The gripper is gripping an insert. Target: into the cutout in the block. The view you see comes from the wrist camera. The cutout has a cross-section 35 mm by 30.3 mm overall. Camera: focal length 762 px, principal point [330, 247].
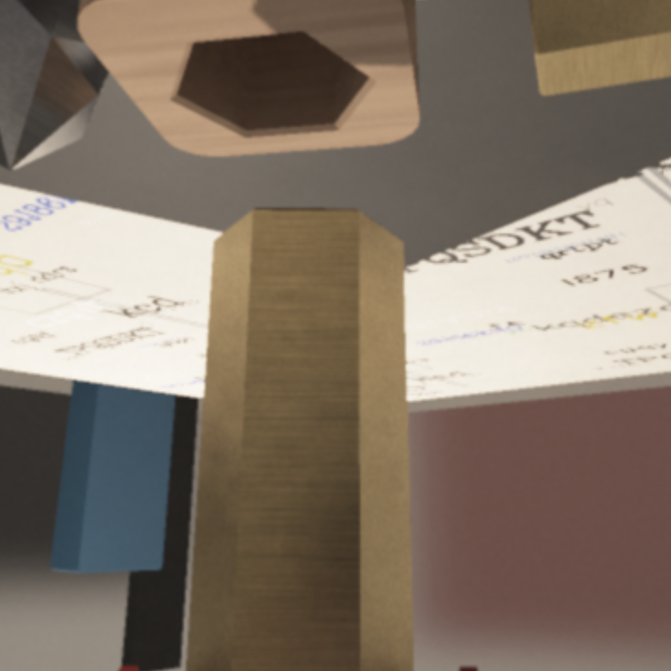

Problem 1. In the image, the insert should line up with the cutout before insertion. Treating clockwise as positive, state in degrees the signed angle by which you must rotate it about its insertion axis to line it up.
-10°
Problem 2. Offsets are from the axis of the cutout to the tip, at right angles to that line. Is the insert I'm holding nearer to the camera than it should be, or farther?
It's farther than it should be.
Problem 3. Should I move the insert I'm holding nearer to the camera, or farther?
I should move it nearer.
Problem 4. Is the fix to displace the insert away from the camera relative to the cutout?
No
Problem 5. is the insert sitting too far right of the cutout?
yes
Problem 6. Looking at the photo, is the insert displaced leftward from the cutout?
No
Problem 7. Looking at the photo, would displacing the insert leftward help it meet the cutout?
Yes
